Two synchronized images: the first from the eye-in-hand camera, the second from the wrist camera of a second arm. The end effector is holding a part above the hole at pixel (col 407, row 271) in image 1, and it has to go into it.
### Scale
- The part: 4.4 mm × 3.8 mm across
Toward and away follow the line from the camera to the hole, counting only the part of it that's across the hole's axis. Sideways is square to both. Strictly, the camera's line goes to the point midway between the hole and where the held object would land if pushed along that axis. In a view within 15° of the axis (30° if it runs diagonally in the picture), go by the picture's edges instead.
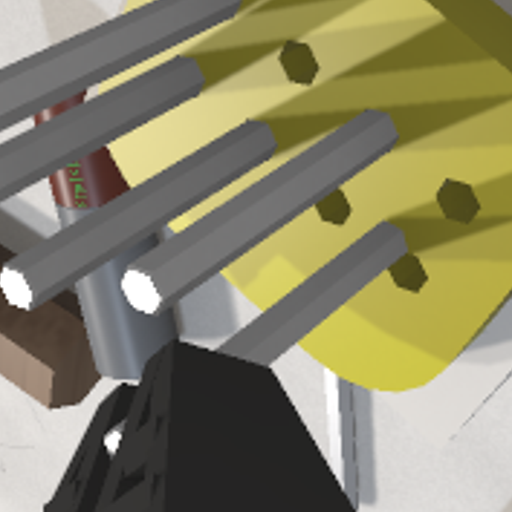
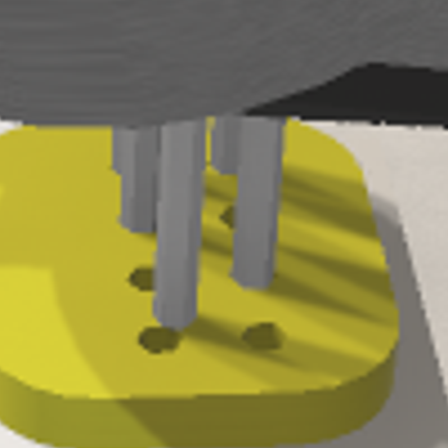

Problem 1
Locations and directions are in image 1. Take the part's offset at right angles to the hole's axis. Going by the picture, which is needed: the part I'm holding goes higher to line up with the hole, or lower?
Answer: lower

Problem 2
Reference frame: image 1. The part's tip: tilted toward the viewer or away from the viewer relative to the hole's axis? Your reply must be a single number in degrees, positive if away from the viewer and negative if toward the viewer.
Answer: 0

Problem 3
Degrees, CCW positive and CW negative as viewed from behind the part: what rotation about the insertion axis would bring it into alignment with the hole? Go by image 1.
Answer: 13°
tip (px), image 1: (390, 239)
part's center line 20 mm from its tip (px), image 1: (267, 337)
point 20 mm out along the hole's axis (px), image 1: (287, 373)
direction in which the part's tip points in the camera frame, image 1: [0.55, -0.45, 0.70]
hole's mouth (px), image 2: (159, 339)
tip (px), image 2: (174, 318)
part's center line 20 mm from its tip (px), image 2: (182, 155)
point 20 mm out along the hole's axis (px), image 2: (167, 176)
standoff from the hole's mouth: 0.1 mm
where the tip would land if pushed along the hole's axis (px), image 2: (174, 319)
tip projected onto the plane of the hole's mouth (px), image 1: (391, 238)

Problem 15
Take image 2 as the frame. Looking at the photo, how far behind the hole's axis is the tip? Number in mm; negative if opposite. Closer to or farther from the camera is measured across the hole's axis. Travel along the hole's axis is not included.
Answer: 3.4

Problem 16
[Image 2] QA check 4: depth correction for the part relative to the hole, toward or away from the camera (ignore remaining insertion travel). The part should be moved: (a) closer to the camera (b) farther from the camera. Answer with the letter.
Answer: a
